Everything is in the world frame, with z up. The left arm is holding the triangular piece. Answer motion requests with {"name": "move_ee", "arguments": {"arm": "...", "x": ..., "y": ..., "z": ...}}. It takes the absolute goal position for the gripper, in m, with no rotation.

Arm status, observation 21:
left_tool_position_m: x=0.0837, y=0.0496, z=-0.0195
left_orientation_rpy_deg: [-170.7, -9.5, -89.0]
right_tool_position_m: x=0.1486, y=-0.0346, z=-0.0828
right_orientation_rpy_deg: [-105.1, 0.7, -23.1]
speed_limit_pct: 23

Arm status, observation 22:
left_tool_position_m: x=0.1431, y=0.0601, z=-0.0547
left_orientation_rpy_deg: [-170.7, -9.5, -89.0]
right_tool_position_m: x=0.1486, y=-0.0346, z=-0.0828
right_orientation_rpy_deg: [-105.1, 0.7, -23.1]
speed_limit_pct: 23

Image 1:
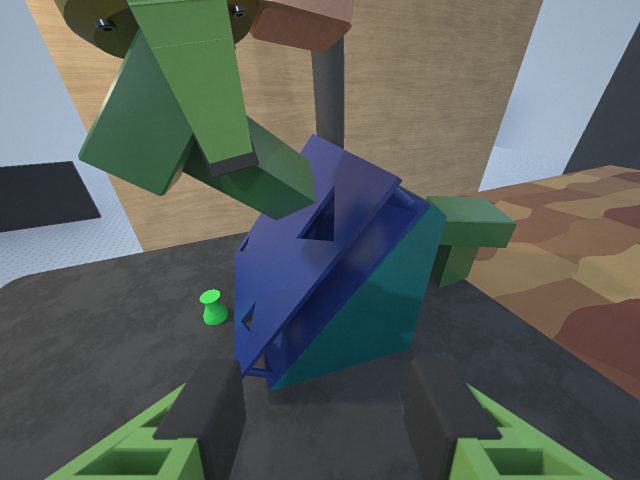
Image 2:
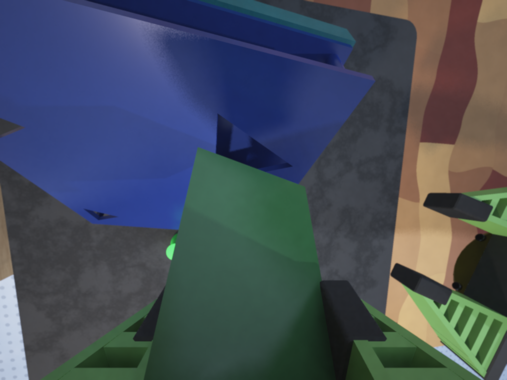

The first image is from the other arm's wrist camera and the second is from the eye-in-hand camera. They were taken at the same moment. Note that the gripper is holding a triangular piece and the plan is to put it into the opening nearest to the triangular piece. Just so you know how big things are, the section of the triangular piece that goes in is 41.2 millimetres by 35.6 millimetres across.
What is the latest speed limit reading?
23%
